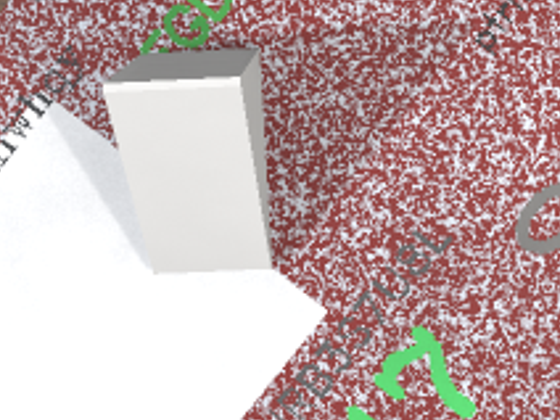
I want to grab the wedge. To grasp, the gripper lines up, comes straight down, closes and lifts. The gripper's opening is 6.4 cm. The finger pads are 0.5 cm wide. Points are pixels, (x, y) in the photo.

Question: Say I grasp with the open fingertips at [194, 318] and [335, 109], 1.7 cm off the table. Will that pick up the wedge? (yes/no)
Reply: no
